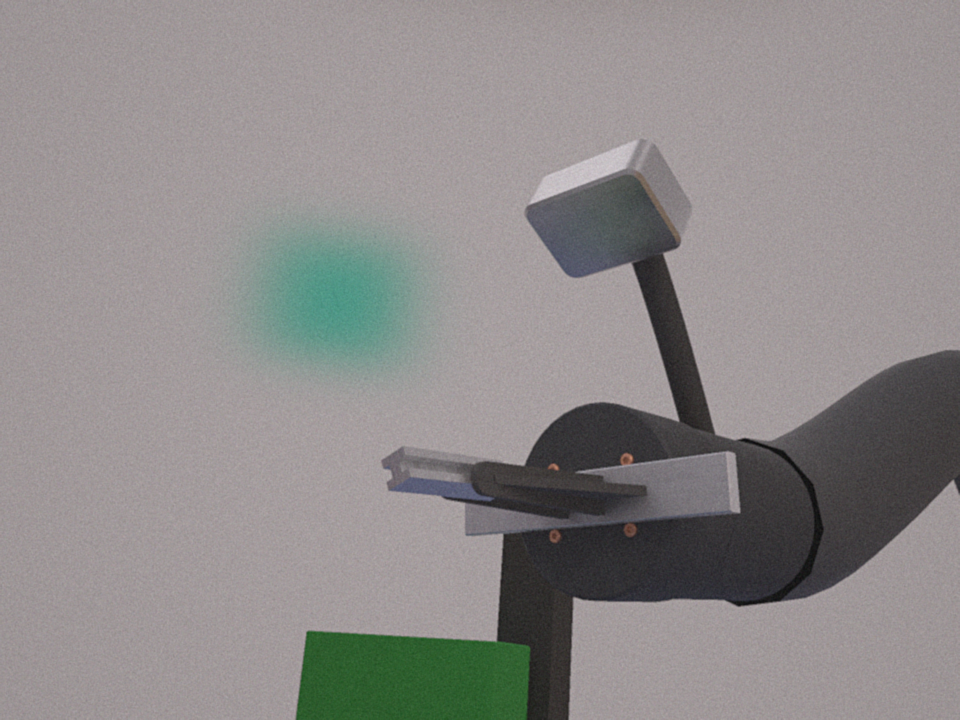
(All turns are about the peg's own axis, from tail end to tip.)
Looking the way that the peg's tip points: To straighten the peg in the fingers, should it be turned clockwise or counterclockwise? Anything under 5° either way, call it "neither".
counterclockwise
